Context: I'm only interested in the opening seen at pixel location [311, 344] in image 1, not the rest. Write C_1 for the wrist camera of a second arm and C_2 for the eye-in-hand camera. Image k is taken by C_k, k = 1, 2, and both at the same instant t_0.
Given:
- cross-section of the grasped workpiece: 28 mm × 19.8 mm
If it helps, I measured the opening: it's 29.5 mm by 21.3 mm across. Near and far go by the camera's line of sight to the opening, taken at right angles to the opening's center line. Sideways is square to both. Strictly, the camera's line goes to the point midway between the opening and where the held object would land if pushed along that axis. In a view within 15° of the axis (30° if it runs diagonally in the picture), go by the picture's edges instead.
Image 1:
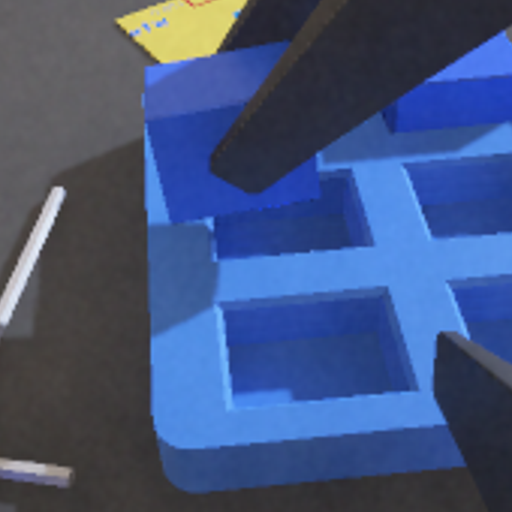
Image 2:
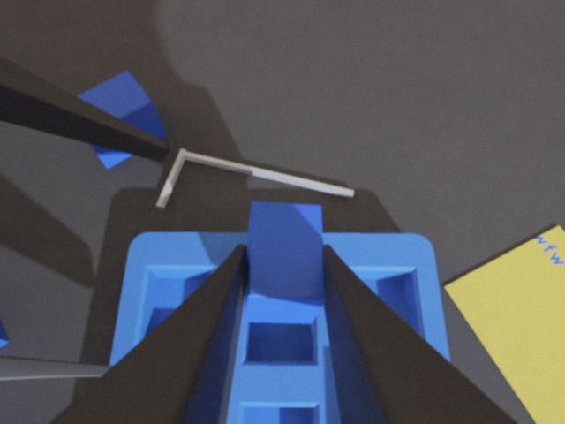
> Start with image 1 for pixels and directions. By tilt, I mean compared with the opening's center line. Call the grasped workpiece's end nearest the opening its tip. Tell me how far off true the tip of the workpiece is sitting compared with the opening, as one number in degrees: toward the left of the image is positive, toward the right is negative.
-6°
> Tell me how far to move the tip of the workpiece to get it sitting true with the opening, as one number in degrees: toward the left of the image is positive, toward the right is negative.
6°
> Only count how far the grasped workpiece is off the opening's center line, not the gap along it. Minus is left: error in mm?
-12.9 mm
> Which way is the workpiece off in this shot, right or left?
It's off to the left.
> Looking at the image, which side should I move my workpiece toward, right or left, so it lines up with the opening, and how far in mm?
Right, 12.9 mm
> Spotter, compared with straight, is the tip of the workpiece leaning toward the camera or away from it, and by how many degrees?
Toward the camera, 6°
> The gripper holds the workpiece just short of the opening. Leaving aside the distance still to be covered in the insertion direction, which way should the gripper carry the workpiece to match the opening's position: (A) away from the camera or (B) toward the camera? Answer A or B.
B
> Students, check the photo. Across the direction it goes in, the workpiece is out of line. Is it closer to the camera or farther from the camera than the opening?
Farther
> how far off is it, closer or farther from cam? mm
farther, 32.1 mm
